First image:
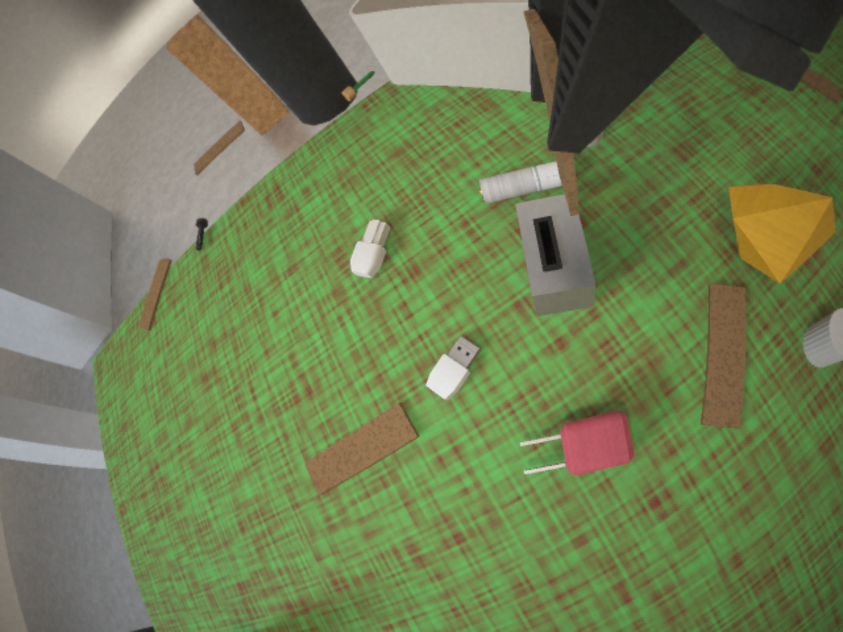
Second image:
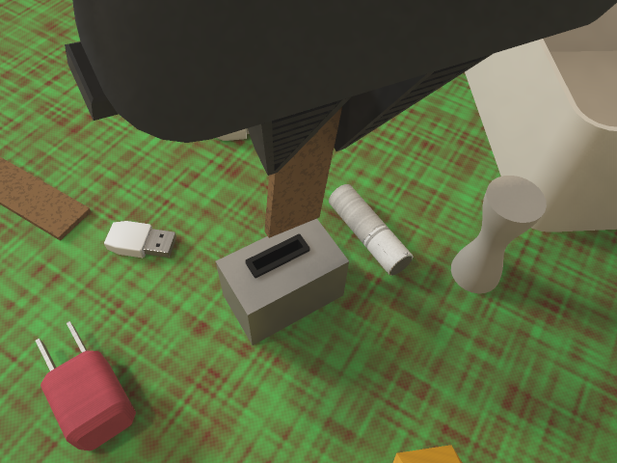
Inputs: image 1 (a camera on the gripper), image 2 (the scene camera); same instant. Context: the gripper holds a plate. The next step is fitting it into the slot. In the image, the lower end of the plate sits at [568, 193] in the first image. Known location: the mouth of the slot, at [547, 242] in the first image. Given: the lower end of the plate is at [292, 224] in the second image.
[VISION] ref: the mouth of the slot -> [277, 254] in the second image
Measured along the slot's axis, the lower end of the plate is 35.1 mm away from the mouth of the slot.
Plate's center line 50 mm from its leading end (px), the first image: [550, 82]
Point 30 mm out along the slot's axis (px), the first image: [541, 207]
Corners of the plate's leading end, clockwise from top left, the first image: [558, 174], [566, 173], [579, 214], [570, 216]
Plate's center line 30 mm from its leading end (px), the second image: [301, 163]
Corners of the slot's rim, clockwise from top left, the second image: [251, 261], [297, 239], [303, 246], [257, 270]
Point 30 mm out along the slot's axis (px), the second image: [276, 211]
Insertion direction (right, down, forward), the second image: [-0.05, 0.57, 0.82]
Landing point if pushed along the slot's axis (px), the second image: [292, 274]
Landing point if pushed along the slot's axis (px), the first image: [571, 237]
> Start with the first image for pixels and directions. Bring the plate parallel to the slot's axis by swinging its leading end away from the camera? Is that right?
Yes
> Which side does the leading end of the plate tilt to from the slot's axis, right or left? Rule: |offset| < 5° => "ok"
ok
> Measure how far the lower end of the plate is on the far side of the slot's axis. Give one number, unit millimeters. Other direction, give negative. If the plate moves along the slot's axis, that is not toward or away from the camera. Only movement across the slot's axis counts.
1.6
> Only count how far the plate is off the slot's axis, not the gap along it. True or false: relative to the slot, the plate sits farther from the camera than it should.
True
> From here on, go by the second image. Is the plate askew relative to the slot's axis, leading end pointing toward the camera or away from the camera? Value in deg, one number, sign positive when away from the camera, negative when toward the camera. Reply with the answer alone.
-3.7
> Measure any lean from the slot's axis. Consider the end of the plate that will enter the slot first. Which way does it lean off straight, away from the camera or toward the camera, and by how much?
Toward the camera, 3.7°
